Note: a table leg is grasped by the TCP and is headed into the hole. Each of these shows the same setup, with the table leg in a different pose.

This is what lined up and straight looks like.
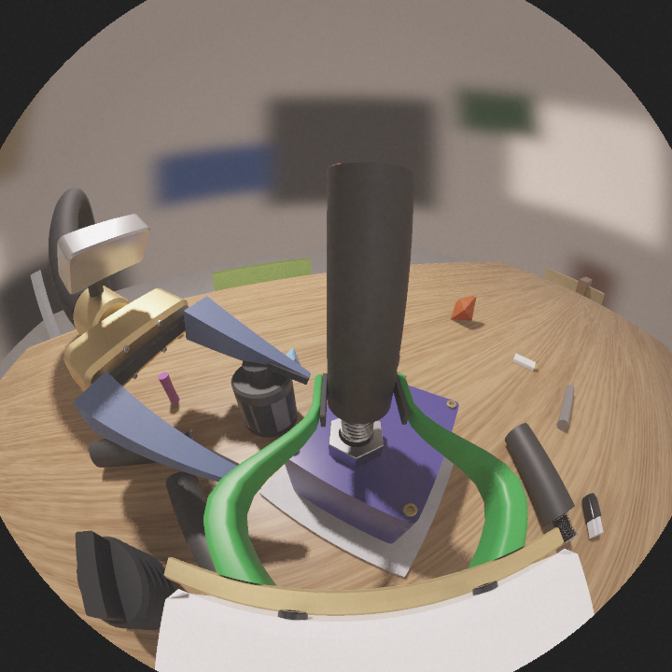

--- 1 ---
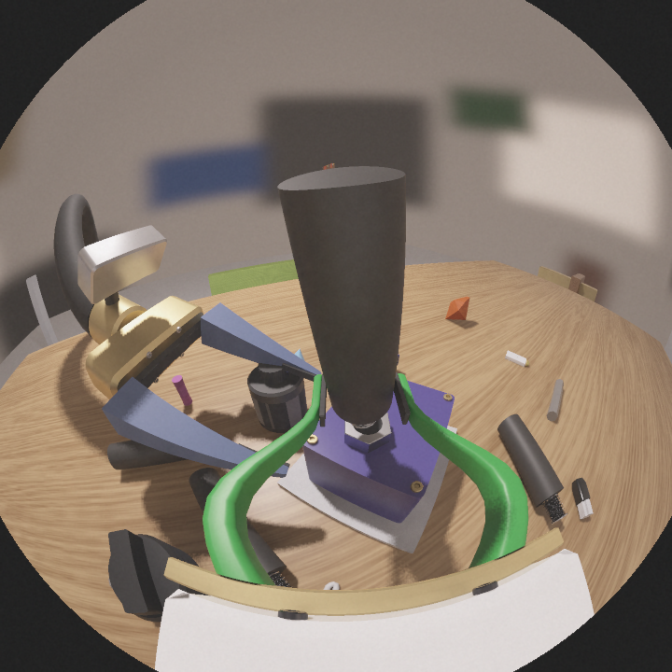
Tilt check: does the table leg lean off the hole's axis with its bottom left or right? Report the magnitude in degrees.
right, 3°

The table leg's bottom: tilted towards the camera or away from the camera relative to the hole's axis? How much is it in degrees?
away, 18°

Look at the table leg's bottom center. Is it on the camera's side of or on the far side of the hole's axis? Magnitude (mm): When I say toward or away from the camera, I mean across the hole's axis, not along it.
camera's side, 6.6 mm

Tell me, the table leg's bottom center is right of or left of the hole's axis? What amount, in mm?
left, 3.1 mm
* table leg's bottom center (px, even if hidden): (362, 415)

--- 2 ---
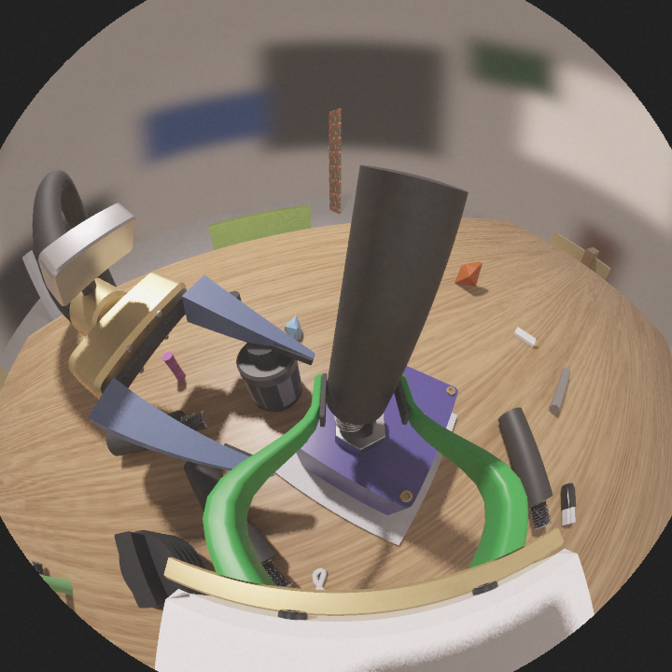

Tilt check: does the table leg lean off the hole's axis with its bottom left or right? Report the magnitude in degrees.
left, 6°

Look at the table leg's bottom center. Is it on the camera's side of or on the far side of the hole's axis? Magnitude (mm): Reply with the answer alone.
camera's side, 1.3 mm

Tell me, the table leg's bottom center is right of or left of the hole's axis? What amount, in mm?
left, 5.9 mm
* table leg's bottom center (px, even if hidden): (349, 419)

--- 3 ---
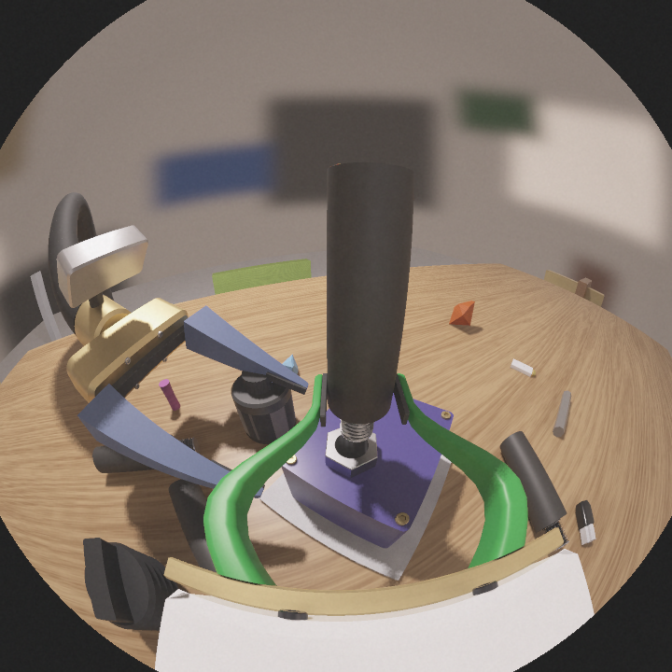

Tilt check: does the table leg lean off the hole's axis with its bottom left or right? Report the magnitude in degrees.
0°

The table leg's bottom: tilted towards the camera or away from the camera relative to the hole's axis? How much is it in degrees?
0°

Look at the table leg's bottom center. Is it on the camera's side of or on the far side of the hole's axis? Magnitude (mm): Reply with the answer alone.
far side, 1.8 mm

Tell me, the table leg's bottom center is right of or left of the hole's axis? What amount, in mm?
right, 1.7 mm
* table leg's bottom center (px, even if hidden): (356, 430)

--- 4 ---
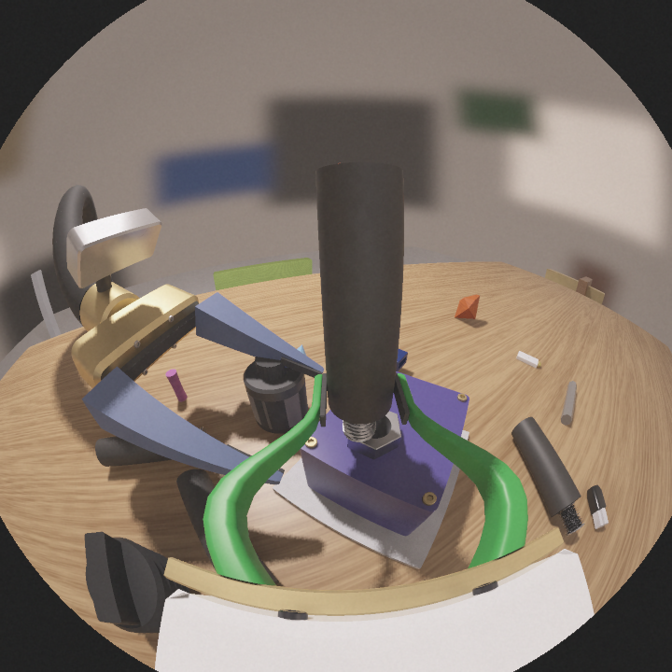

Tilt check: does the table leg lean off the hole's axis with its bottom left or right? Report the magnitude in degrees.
right, 2°

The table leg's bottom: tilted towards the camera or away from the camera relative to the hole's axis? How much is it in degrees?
away, 1°

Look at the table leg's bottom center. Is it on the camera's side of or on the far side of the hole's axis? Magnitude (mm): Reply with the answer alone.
camera's side, 5.1 mm

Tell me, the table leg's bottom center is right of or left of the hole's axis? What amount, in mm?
left, 7.1 mm
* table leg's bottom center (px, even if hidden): (359, 430)

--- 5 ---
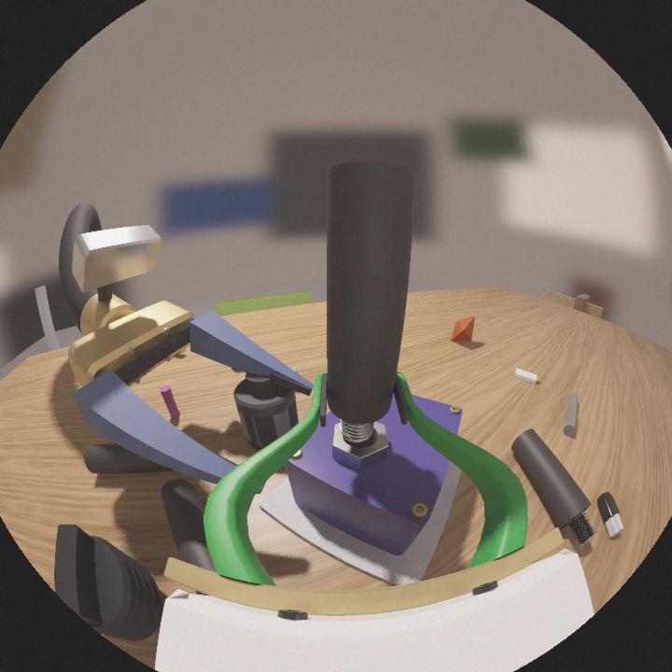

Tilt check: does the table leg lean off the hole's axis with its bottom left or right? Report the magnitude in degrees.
left, 1°

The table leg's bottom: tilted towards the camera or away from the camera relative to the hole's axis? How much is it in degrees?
away, 8°

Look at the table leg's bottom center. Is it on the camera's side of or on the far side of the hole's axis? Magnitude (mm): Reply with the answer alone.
far side, 1.6 mm

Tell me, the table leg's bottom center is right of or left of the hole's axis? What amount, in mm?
left, 2.0 mm
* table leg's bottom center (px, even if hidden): (356, 430)
